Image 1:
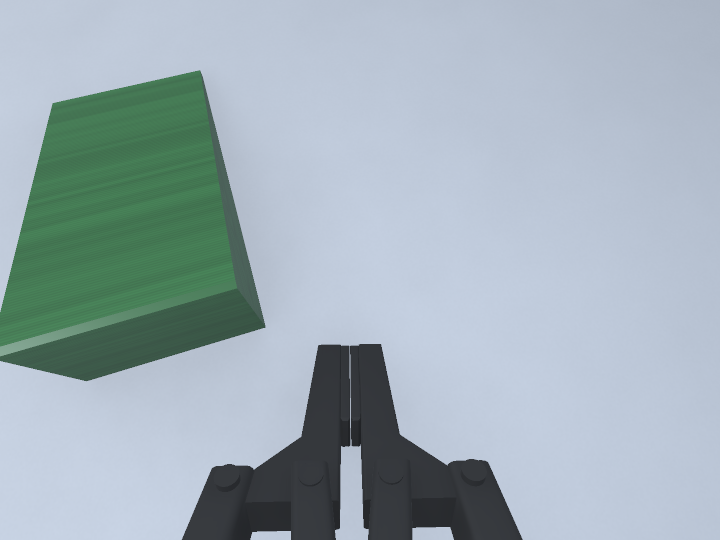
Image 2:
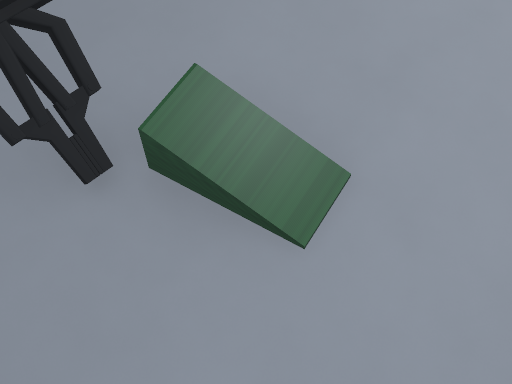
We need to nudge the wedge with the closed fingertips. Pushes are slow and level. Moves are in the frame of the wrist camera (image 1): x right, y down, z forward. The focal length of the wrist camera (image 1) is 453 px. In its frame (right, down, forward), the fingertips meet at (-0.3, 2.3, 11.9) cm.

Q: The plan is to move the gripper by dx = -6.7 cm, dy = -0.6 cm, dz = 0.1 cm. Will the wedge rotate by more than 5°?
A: Yes

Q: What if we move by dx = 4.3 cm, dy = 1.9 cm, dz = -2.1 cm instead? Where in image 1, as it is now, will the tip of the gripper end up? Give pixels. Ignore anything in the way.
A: (545, 465)

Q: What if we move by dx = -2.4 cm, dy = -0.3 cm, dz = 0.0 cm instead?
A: (257, 345)

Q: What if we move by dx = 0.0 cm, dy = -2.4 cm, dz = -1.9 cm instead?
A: (347, 266)

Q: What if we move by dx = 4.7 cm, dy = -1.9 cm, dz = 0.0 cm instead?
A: (528, 287)
